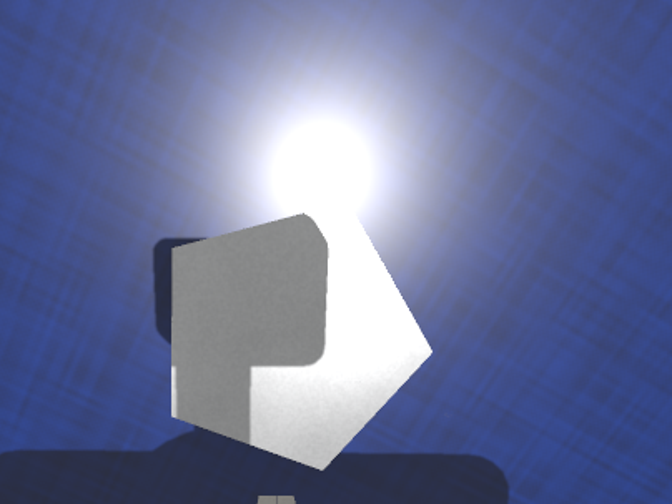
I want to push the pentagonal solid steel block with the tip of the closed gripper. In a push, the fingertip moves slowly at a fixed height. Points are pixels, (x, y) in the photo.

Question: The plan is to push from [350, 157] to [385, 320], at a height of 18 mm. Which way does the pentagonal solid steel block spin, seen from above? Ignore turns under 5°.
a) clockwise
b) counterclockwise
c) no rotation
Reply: a
